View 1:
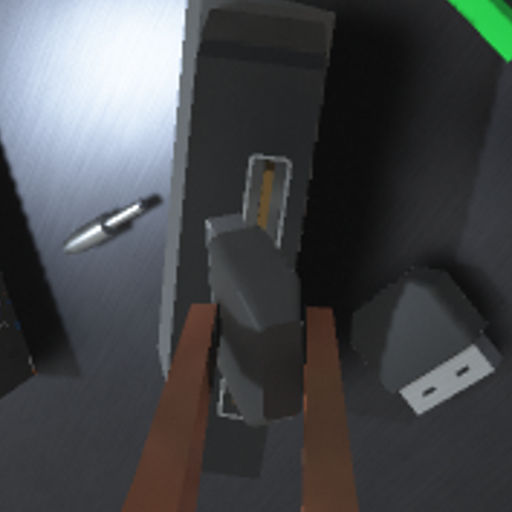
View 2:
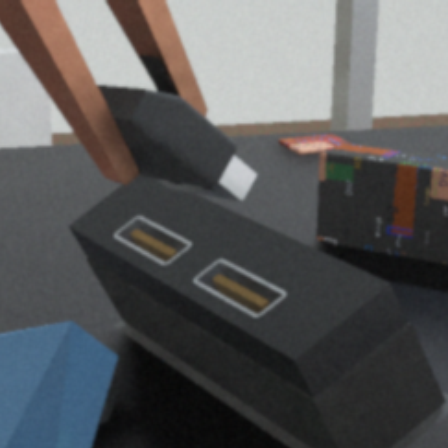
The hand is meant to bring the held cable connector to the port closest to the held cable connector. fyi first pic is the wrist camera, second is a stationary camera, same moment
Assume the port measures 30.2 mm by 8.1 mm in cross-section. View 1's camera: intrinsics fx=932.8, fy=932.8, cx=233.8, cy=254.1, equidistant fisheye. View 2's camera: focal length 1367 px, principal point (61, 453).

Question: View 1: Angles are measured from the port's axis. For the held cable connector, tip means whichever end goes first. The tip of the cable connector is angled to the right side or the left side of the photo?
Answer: It is angled to the left side.
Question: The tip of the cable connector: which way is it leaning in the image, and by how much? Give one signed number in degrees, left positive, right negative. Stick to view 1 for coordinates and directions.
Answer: 21°
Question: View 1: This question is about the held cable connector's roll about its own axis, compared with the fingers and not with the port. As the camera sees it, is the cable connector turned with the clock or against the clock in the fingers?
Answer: against
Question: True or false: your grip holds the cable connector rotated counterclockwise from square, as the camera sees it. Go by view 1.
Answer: True
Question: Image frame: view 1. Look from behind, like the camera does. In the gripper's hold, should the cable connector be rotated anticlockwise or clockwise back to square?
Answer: It should be rotated clockwise by 3 degrees.
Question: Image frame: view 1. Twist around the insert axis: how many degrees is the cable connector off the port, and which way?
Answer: 9°, counterclockwise
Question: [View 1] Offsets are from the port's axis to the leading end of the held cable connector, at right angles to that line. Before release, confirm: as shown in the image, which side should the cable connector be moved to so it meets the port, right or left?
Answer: Right
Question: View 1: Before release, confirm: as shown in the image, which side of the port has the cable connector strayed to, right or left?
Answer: Left
